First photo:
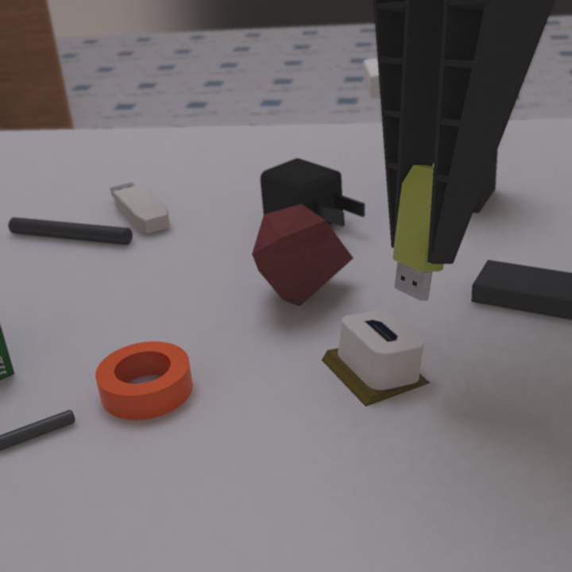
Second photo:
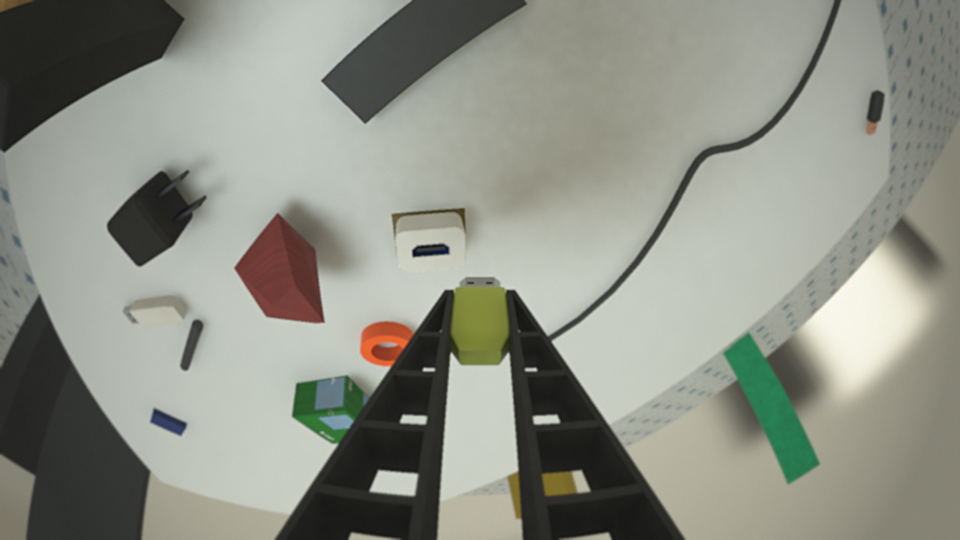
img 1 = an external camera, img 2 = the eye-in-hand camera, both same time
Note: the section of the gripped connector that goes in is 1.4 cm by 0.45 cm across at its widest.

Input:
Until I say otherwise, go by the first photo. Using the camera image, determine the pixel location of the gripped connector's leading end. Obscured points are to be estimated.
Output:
(413, 294)
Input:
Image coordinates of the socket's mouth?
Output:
(382, 330)
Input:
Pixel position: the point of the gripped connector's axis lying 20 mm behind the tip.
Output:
(422, 229)
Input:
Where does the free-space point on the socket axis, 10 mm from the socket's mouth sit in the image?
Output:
(386, 303)
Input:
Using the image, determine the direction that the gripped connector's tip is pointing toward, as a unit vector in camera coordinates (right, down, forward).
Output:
[-0.09, 0.96, 0.25]
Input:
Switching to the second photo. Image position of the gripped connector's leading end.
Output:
(480, 282)
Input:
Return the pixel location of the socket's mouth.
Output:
(430, 250)
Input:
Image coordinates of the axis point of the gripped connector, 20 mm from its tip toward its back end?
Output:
(480, 316)
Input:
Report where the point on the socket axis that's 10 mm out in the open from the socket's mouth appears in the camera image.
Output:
(431, 264)
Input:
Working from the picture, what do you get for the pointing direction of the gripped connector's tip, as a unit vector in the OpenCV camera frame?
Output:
[0.00, -0.48, 0.88]
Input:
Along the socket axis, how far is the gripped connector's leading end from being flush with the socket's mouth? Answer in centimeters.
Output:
2.1 cm
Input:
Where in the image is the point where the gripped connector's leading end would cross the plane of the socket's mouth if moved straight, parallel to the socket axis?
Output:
(471, 250)
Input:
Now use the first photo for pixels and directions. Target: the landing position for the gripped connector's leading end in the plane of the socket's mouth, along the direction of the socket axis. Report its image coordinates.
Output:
(404, 354)
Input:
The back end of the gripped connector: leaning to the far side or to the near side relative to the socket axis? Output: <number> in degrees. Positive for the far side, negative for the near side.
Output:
11.4
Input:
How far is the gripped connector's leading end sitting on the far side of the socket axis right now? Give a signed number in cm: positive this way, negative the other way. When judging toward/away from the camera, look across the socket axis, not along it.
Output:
-1.4
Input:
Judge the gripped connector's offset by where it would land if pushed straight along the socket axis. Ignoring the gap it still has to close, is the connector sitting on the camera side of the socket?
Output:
Yes
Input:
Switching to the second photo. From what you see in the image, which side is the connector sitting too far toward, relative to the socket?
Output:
The right
